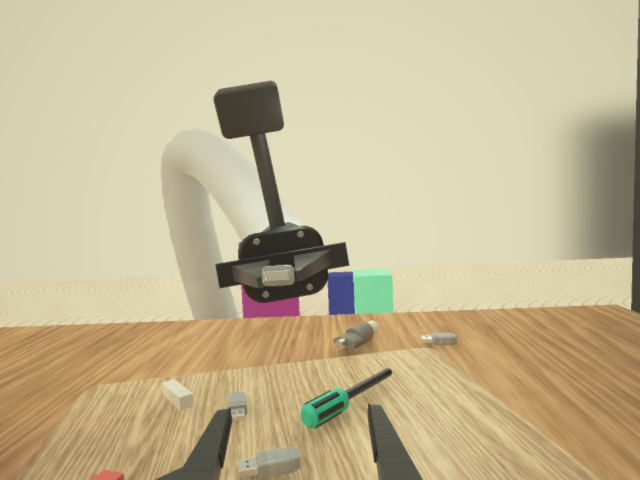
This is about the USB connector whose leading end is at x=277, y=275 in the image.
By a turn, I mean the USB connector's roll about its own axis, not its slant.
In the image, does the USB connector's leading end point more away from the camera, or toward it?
toward

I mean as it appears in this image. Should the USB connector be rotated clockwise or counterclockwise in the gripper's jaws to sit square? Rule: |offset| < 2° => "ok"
counterclockwise

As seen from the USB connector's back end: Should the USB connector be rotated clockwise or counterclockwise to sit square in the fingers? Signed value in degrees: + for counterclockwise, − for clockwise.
-7
